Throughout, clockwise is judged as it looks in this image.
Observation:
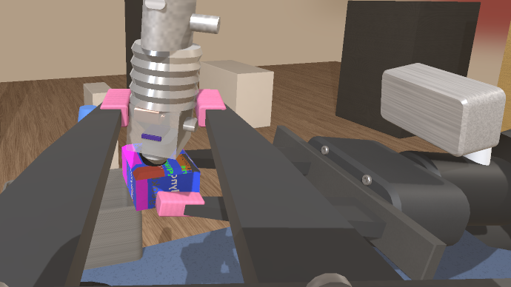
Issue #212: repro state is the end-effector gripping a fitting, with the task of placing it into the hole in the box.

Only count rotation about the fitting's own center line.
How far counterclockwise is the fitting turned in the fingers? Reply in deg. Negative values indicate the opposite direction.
-17
